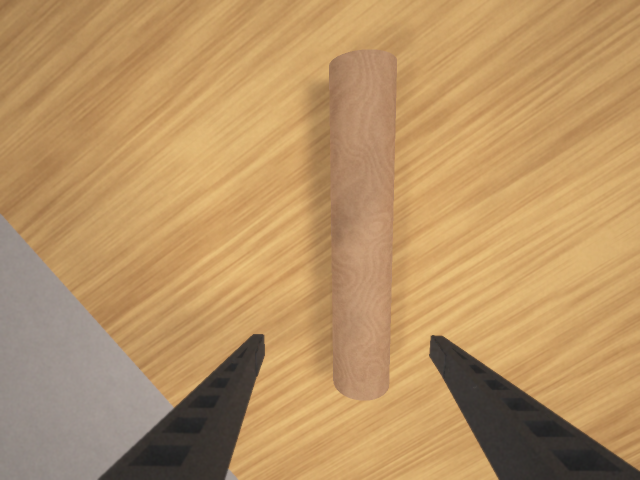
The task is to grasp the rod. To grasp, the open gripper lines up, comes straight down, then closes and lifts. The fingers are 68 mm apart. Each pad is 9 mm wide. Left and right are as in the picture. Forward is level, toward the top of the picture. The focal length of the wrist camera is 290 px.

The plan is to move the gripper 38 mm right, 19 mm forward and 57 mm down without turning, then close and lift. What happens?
A finger hits the rod on the way in.

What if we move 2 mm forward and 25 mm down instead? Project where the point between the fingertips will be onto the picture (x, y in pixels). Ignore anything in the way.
[343, 314]

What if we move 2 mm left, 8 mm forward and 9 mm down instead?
[341, 317]

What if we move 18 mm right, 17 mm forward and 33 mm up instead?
[420, 353]

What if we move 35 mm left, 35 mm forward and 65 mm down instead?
[282, 235]

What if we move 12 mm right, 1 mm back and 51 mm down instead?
[359, 300]

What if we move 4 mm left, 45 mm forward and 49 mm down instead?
[333, 221]

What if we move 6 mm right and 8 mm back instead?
[360, 363]
